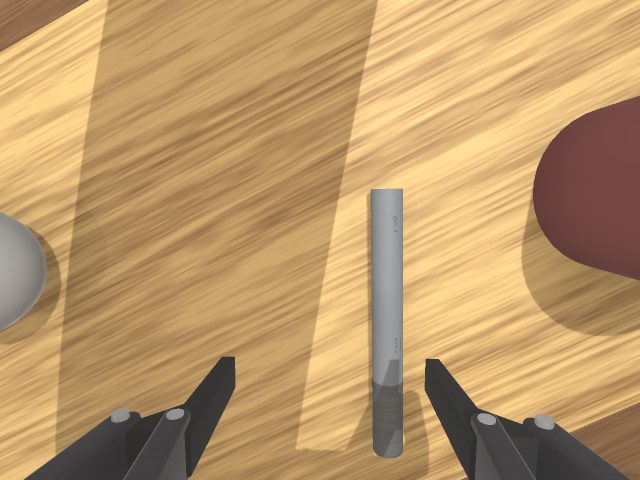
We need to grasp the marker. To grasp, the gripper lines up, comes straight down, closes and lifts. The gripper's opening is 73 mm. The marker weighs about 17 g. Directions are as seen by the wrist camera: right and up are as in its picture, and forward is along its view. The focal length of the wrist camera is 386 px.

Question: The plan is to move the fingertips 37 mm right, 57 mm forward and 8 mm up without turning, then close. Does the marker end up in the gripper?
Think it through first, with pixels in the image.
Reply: Open fingertips: (327, 320) and (464, 321)
Their height above the table: 4 mm
Way in: clear.
The fingers overlap it by 12 mm from their tips.
Width at the pads: 15 mm
Once gripped, the pads press on it head-on.
Weight: about 17 g
Center of mass: (387, 324), 0 mm horizontally from the middle of where it's gripped
The pads can hold that.
Answer: Yes.

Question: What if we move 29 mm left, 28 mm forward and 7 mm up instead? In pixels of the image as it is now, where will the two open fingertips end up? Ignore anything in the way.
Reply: (186, 335) and (344, 337)
